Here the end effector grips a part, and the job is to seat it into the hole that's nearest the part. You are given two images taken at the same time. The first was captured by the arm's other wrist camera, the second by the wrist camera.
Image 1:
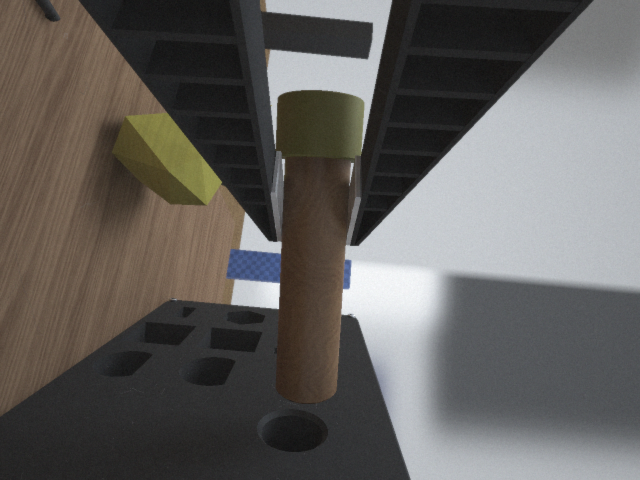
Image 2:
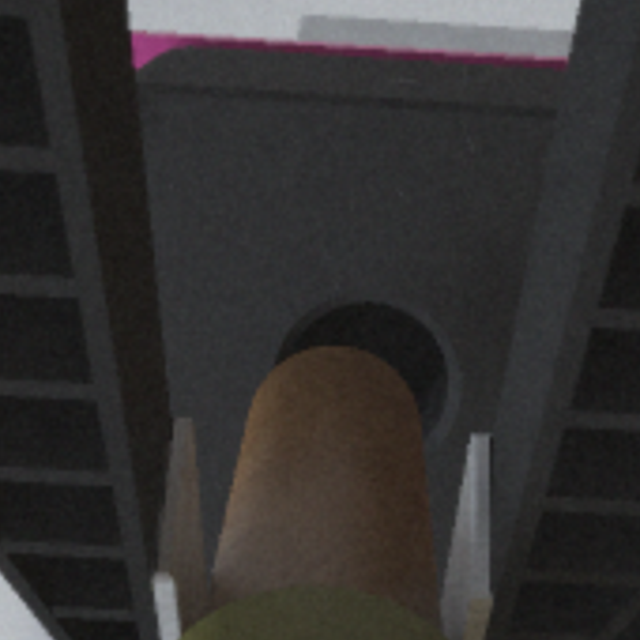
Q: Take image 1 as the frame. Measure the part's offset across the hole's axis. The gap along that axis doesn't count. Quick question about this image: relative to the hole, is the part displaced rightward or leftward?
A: It's displaced rightward.
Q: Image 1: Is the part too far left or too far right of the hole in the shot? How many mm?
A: Right, 4 mm
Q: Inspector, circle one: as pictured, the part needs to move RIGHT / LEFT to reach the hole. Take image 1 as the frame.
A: Left
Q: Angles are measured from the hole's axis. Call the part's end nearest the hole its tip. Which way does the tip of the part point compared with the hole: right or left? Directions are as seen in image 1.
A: Right
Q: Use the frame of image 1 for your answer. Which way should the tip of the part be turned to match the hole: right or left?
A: Left
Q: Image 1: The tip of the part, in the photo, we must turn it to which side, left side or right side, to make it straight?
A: left
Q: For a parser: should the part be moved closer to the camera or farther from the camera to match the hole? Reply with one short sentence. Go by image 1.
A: It should be moved closer to the camera.
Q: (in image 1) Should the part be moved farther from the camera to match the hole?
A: No
